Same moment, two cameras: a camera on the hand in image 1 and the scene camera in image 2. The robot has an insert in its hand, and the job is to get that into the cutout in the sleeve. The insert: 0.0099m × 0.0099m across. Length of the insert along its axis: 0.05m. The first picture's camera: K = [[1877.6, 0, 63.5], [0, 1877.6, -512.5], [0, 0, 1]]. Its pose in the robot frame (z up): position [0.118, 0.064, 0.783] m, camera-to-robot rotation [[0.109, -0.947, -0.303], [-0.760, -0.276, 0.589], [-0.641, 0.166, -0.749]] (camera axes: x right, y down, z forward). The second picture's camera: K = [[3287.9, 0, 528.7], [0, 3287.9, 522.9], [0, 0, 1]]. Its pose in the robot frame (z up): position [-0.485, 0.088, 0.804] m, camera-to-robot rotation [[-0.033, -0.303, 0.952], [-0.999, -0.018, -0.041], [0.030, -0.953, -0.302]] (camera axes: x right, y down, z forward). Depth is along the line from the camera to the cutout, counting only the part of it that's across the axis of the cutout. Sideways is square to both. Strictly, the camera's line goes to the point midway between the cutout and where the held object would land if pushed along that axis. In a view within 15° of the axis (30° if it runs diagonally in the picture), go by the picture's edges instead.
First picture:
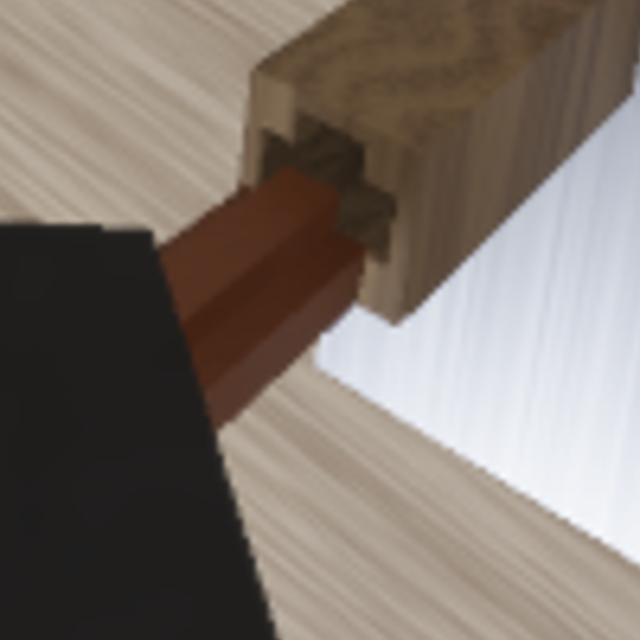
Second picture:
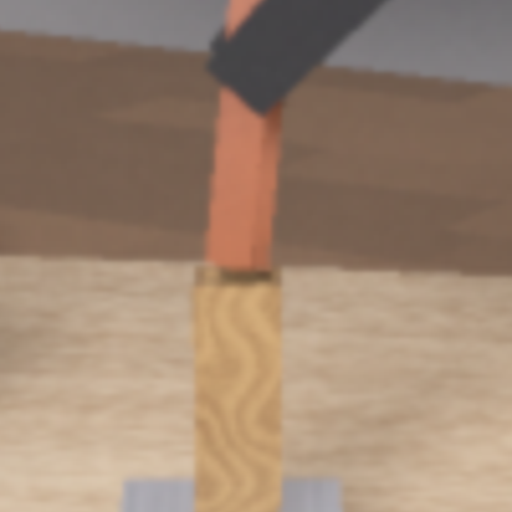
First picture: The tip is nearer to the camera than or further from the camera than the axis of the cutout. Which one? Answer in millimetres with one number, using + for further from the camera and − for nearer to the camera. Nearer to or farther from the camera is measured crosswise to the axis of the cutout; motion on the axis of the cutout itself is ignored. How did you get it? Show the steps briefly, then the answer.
The first picture: tip at (299, 243), cutout at (323, 195)
The second picture: tip at (236, 266), cutout at (237, 275)
Let g be the gap along the axis, d the offset away from the first picture's camera, and s the offset downward in the first picture
s ≈ 1.4 mm
In the first picture it looks 3.3 mm out along the axis: 0.69 g + 0.72 d - 0.01 s = 3.3
In the second picture it looks 1.5 mm out along the axis: 0.97 g - 0.19 d - 0.13 s = 1.5
Solving: g = 2.2 mm, d = 2.5 mm
Final answer: 2.5

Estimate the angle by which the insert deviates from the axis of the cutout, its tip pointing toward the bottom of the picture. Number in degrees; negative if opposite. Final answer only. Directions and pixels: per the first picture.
1

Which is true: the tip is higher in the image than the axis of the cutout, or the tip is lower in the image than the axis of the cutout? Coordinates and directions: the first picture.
lower

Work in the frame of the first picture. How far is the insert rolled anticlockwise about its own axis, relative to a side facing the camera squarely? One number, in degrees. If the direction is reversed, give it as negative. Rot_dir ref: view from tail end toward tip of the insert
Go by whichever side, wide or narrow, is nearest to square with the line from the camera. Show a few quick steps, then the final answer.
Across its tip, its midline runs from (238, 212) to (362, 276)
Square to the camera, that would run from (255, 183) to (344, 305)
So it's rolled about 32° anticlockwise
Final answer: 32

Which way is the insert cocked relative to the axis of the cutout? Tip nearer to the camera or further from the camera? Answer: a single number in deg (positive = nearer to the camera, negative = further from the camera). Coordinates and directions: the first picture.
-11

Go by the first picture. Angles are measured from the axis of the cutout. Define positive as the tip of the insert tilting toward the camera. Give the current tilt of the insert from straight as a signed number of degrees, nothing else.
-11
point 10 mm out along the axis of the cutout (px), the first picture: (242, 263)
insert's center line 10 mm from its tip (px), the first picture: (231, 299)
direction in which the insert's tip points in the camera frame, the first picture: [0.55, -0.03, 0.83]
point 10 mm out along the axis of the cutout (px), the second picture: (238, 214)
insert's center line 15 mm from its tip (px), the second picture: (245, 172)
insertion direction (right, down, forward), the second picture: [-0.03, 0.95, 0.30]
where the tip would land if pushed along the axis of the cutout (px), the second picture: (236, 280)
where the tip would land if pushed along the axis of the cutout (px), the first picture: (316, 229)

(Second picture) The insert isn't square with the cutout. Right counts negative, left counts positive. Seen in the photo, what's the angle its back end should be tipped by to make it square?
5°
